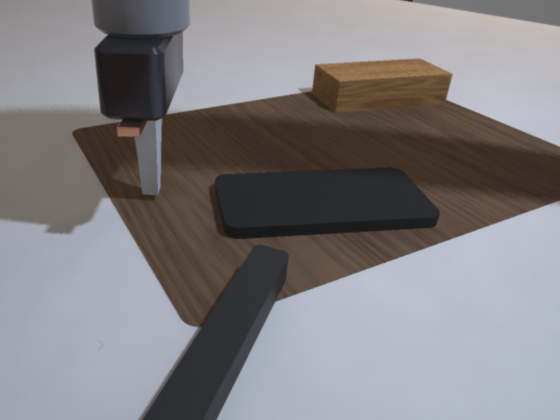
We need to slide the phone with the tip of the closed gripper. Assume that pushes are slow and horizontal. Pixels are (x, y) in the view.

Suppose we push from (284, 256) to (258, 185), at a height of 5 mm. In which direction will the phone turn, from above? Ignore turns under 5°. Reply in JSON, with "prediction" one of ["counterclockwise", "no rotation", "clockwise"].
{"prediction": "clockwise"}
